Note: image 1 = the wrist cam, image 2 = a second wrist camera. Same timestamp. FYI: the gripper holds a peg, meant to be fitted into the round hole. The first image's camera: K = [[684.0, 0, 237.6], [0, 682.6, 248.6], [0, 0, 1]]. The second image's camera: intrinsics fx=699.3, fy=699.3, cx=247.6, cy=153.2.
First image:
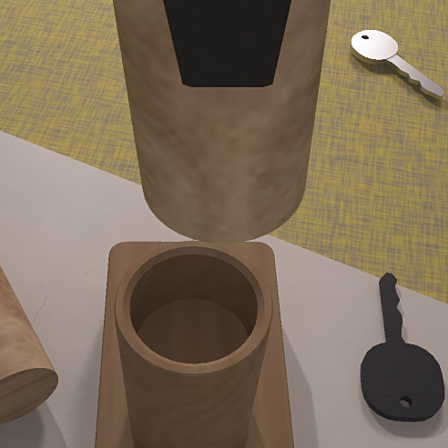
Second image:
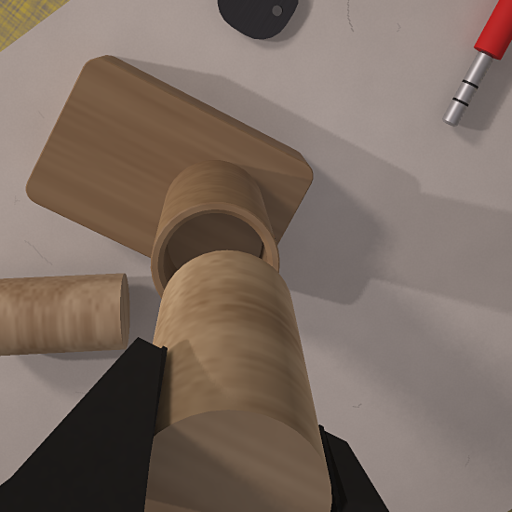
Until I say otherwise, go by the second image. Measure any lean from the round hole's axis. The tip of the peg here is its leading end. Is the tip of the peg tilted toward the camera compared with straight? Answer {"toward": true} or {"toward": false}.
{"toward": true}

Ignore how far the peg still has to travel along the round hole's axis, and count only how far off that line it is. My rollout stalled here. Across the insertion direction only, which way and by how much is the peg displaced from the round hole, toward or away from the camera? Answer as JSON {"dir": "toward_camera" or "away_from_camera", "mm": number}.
{"dir": "toward_camera", "mm": 4}

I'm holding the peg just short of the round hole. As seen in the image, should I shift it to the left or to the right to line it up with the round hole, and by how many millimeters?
To the left, 2 mm
